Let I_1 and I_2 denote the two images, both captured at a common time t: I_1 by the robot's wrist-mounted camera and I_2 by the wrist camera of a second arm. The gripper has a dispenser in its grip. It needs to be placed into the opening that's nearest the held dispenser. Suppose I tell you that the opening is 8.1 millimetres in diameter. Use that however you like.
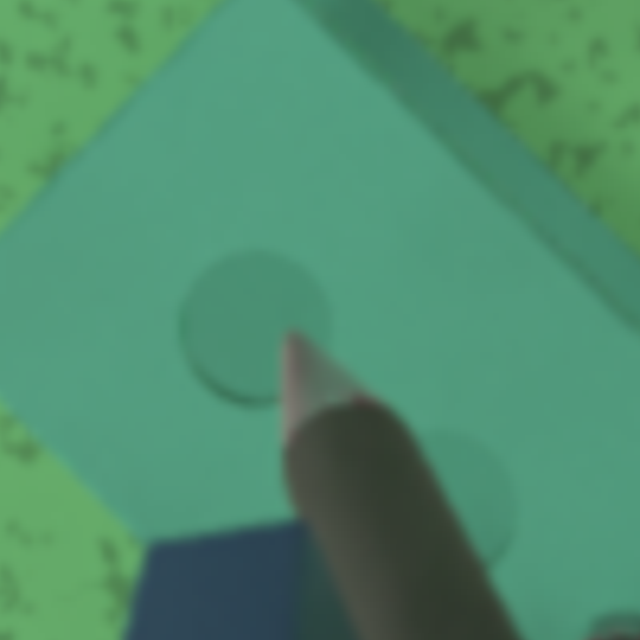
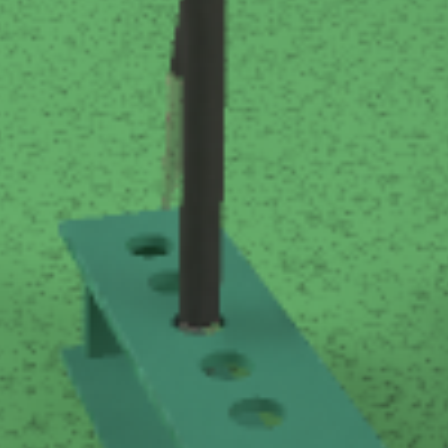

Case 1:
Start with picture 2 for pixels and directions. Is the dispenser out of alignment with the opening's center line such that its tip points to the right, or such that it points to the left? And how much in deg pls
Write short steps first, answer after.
Tip at [165, 209]
10 mm back along its center line: [174, 156]
If it were straight, that would be at [166, 152]
The difference has a component of 8.5 px to the right
At about 6.32 px/mm, that's 8.5 / 6.32 = 1.3 mm
Its tail end leans asin(1.3 / 10) = 7° that way, so its tip points to the left
=> Left, 7°
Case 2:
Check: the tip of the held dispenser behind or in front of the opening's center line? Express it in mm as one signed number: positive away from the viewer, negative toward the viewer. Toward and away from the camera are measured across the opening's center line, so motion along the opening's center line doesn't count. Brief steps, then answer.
Tip at [165, 209], opening at [149, 245]
Gap along the axis ≈ 7.0 mm
Pushed straight in, it lands at [165, 247]
Its miss has a component of 2.3 px toward the viewer
Scale that way ≈ 2.76 px/mm
Offset = 2.3 / 2.76 = 0.8 mm
=> -0.8
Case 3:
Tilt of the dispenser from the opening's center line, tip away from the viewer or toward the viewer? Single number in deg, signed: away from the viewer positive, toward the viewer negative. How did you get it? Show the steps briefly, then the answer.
If it were straight, the dispenser would be seen about 65° from end-on
It's seen about 57° from end-on
Its tail end leans 65 - 57 = 8° toward the viewer, so its tip points away from the viewer
=> +8
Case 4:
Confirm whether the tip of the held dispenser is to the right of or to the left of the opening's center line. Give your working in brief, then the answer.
Tip at [165, 209], opening at [149, 245]
Gap along the axis ≈ 7.0 mm
Pushed straight in, it lands at [165, 247]
Its miss has a component of 15.6 px to the right
Scale that way ≈ 6.14 px/mm
Offset = 15.6 / 6.14 = 2.5 mm
=> Right
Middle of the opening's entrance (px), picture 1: [256, 328]
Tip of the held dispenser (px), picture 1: [295, 341]
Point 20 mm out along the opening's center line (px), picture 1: [215, 398]
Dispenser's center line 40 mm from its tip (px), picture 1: [393, 559]
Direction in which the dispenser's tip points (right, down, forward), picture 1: [-0.15, 0.01, 0.99]
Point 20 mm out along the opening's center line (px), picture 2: [150, 132]
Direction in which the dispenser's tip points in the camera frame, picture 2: [-0.11, 0.87, 0.49]
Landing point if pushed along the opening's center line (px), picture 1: [307, 318]
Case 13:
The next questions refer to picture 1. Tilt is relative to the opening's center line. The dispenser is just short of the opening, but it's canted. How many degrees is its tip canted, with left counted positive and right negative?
+11°
